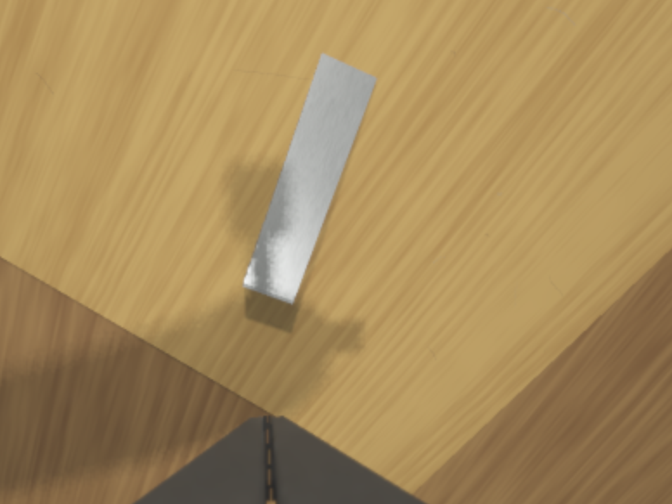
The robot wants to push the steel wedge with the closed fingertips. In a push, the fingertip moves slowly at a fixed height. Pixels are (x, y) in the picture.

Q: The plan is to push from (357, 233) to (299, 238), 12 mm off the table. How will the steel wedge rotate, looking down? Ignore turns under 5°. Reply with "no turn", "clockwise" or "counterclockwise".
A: clockwise
